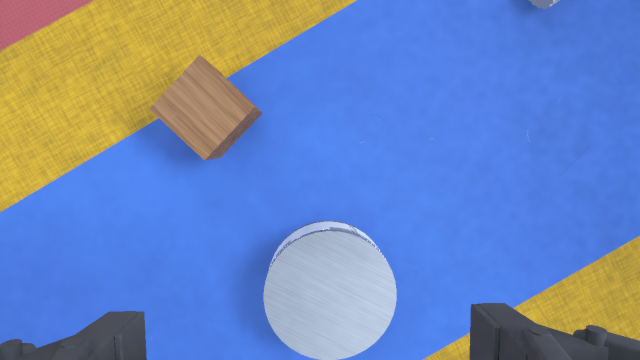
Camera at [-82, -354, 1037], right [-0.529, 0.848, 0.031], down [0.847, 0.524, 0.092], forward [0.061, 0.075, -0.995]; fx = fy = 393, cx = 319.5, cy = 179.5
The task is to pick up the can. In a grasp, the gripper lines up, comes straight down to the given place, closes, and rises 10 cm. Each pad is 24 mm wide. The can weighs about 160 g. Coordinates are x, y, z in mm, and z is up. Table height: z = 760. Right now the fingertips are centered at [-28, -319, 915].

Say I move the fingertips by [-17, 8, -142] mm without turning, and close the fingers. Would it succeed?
No.
